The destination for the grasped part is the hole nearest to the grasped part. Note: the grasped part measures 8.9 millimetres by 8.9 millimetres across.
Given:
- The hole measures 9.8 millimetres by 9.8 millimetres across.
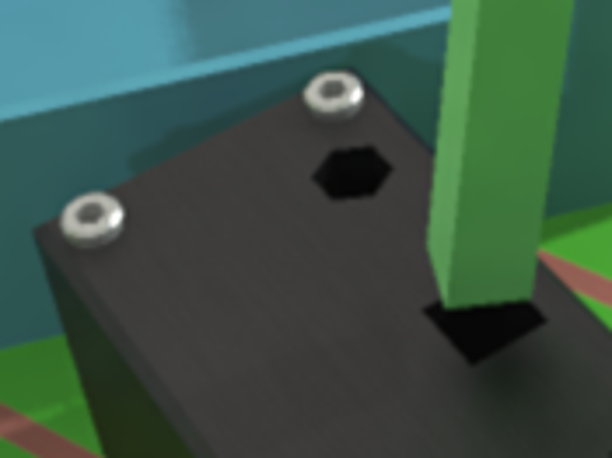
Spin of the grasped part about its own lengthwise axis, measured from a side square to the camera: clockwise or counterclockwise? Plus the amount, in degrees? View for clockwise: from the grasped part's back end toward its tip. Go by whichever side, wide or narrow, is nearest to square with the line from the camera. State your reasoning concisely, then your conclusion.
Across its tip, its midline runs from (436, 275) to (520, 266)
Square to the camera, that would run from (435, 265) to (521, 276)
So it's rolled about 18° counterclockwise
So: 18° counterclockwise
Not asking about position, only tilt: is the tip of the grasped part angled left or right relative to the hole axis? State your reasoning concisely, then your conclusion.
Tip at (478, 270)
30 mm back along its center line: (505, 49)
If it were straight, that would be at (449, 54)
The difference has a component of 56.2 px right
At about 10.6 px/mm, that's 56.2 / 10.6 = 5.3 mm
Its back end leans asin(5.3 / 30) = 10° that way, so its tip points left
So: Left
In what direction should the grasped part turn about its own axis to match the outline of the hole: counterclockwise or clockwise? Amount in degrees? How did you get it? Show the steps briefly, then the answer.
Across its tip, its midline runs from (436, 275) to (520, 266)
Matched to the hole, that would run from (442, 286) to (514, 255)
So it's rolled about 21° clockwise
So: 21° counterclockwise
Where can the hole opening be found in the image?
(484, 315)
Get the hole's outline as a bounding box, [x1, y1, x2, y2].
[420, 266, 550, 367]
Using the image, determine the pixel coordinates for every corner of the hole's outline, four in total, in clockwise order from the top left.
(420, 309), (497, 266), (550, 321), (471, 367)
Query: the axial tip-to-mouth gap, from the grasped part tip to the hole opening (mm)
6.9
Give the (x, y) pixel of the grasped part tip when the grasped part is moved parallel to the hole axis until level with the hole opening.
(484, 315)
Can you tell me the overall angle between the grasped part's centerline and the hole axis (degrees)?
10
